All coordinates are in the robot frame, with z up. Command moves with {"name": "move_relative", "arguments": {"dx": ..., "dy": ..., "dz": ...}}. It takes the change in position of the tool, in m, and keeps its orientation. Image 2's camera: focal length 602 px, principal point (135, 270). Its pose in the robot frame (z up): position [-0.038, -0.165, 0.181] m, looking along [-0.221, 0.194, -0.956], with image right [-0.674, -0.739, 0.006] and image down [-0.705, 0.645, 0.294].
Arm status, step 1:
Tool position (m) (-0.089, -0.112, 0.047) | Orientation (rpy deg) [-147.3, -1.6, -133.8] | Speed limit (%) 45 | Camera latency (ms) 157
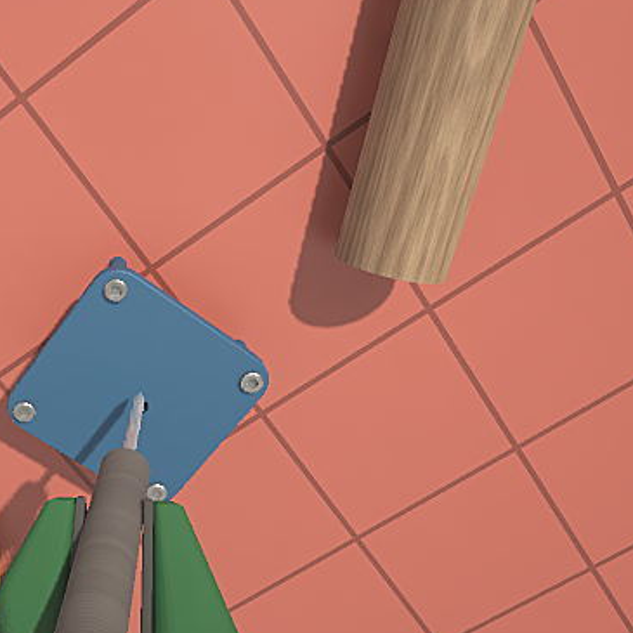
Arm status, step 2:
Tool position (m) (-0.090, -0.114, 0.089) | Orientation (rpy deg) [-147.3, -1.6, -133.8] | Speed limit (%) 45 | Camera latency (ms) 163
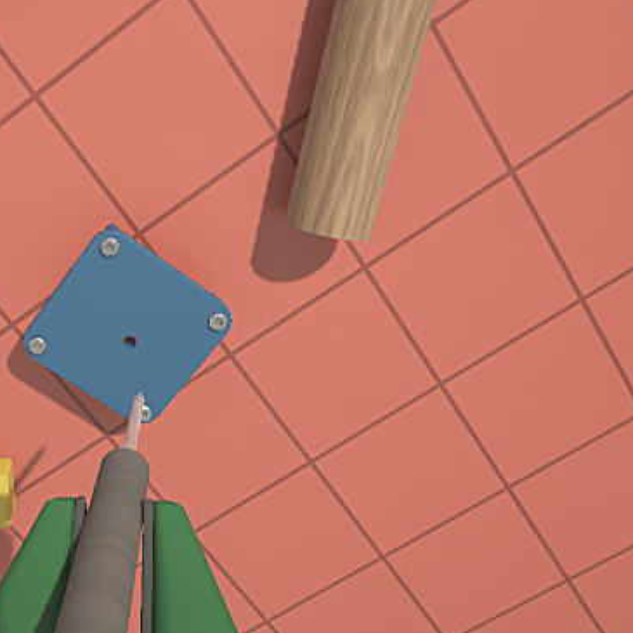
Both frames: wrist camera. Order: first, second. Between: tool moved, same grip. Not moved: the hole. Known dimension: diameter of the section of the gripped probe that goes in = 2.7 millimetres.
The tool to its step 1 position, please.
{"name": "move_relative", "arguments": {"dx": 0.001, "dy": 0.002, "dz": -0.042}}

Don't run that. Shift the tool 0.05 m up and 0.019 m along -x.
{"name": "move_relative", "arguments": {"dx": -0.019, "dy": 0.000, "dz": 0.050}}

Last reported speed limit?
45%
